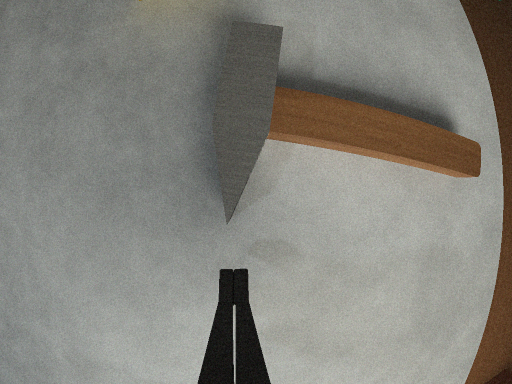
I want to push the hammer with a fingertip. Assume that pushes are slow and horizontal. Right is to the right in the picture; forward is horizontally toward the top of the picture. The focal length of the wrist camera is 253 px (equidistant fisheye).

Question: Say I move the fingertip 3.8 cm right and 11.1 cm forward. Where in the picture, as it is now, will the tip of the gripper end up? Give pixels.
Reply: [303, 66]

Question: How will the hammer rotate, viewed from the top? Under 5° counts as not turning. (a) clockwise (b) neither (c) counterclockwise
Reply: c
